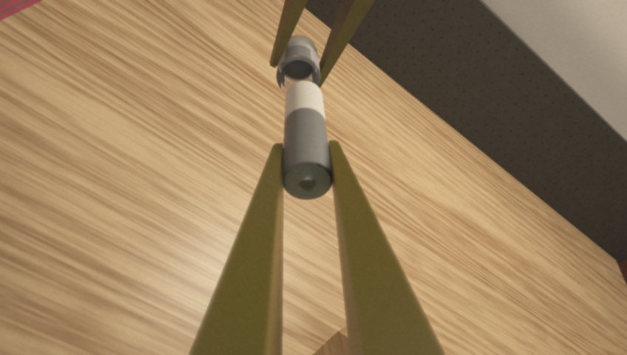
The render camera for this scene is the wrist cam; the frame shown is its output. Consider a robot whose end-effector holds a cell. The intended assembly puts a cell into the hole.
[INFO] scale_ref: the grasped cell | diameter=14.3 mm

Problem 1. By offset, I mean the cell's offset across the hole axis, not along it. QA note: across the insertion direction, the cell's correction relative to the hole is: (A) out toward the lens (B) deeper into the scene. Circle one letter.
A
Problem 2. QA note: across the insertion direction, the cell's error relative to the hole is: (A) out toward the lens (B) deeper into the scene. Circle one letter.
B
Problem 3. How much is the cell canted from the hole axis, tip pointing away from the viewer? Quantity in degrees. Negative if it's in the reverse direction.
-3
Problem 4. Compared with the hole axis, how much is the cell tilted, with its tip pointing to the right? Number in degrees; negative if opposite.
0
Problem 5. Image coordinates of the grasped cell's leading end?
(303,97)
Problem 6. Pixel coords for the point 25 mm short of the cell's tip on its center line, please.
(305,133)
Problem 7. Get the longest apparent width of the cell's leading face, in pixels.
37
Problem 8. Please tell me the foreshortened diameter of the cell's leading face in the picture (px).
33
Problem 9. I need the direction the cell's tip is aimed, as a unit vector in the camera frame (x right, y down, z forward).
[-0.04, -0.64, 0.77]
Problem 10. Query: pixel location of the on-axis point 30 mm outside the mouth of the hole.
(298,110)
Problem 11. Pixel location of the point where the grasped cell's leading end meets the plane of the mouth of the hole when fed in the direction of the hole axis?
(303,82)
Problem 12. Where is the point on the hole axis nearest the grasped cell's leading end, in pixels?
(298,92)
